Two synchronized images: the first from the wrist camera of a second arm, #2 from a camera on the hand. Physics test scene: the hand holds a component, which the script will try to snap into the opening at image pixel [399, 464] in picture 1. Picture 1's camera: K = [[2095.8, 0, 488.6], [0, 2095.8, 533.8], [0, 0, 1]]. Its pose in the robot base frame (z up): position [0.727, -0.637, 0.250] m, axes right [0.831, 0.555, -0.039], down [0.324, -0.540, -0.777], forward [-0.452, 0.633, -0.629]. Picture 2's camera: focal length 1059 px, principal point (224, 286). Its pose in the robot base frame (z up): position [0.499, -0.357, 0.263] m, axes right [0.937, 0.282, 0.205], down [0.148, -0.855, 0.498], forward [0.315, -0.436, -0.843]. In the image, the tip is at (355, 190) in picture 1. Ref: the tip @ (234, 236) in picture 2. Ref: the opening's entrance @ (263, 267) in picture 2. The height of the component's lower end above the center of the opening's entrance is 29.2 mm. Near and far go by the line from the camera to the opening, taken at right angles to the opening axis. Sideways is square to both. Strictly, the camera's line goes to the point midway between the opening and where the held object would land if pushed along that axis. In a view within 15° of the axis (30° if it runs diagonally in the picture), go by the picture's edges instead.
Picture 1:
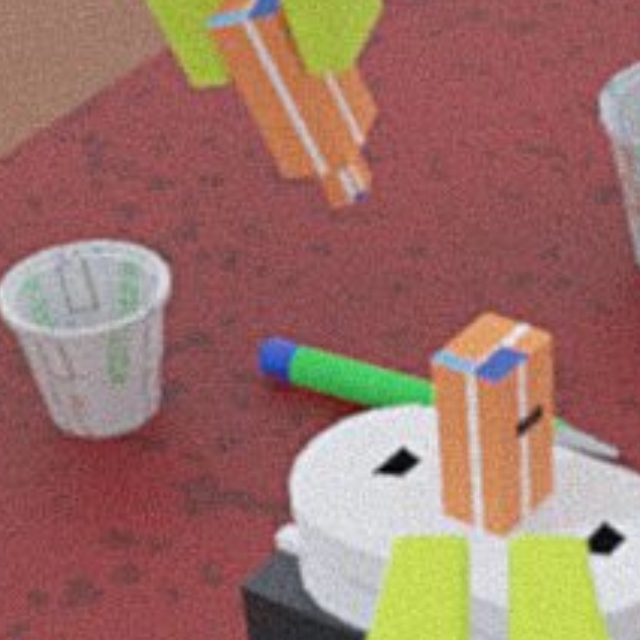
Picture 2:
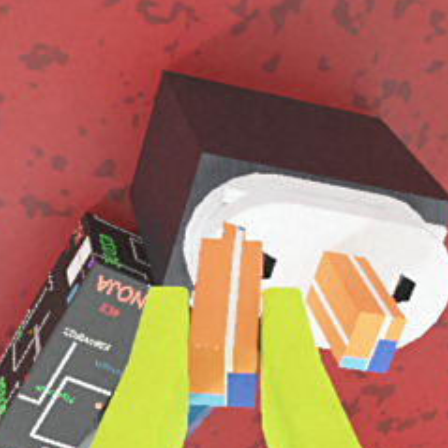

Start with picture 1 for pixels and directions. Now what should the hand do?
Tilt the component's tail end 18.4° right and 4.9° farther from the camera, pivoting on its tip. Roll it 17.1° clockwise, as seen from its tail end. Shift the component 3 mm right and 27 mm closer to the camera. Then push it straight in.
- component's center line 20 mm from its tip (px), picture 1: (299, 79)
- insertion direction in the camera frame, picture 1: [0.04, 0.78, 0.63]
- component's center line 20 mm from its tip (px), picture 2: (227, 313)
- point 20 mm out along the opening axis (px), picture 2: (287, 316)
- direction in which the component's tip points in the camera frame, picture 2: [0.06, -0.67, 0.74]
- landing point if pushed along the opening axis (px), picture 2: (203, 169)
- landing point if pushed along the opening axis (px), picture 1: (370, 359)
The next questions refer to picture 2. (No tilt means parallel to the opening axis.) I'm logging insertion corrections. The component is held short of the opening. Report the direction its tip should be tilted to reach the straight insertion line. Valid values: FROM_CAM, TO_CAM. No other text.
FROM_CAM
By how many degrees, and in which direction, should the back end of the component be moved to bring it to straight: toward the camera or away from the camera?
4.6°, toward the camera
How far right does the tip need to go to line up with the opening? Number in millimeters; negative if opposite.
+3
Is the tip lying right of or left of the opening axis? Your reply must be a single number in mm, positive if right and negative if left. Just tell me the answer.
-3
